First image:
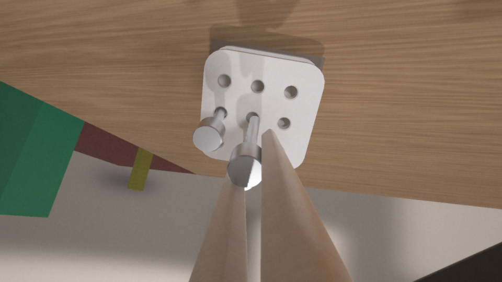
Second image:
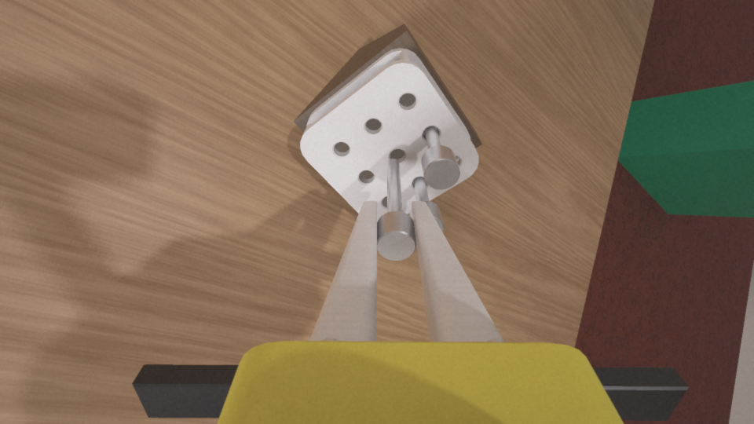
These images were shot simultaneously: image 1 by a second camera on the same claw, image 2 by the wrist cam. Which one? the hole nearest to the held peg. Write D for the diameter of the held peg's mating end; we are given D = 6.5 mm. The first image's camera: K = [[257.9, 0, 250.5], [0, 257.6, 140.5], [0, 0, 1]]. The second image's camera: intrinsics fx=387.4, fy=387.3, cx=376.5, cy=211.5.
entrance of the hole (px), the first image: (252, 118)
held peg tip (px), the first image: (254, 120)
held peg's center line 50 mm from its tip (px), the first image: (248, 156)
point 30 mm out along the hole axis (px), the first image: (248, 137)
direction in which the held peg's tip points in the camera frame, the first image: [0.07, -0.40, 0.91]
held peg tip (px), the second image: (393, 164)
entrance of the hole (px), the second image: (397, 156)
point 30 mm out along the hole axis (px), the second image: (400, 186)
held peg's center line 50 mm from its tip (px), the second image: (395, 224)
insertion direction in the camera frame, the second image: [0.00, -0.59, 0.81]
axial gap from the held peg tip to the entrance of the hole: 8 mm
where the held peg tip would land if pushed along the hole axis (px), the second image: (392, 156)
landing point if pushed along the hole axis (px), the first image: (255, 116)
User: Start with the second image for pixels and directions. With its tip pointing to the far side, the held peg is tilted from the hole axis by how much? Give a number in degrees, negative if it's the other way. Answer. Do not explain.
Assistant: -1
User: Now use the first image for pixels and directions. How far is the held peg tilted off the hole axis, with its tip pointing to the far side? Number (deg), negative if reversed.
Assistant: 1
